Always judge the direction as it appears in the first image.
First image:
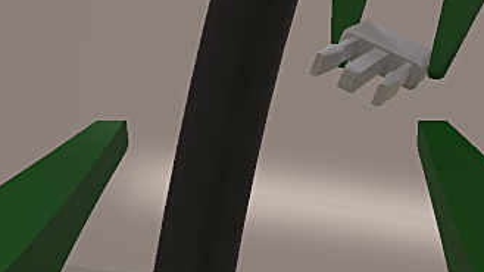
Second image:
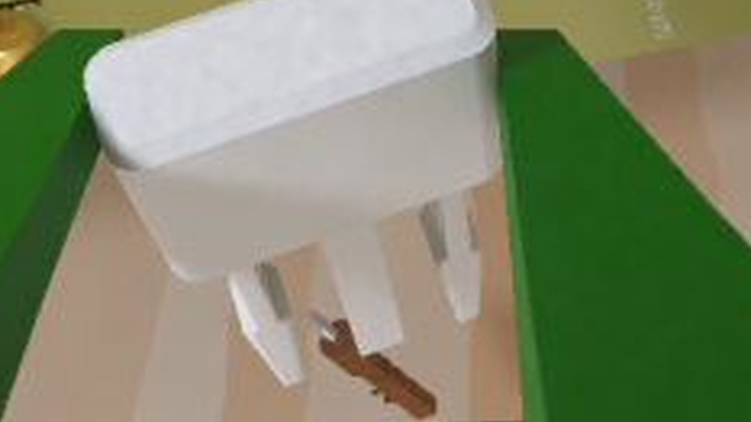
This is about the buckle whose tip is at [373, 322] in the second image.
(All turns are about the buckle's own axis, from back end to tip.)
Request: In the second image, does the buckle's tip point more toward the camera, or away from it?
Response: Away
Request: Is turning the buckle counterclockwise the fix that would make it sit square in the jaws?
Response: Yes
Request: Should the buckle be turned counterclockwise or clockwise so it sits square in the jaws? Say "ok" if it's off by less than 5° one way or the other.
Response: Counterclockwise
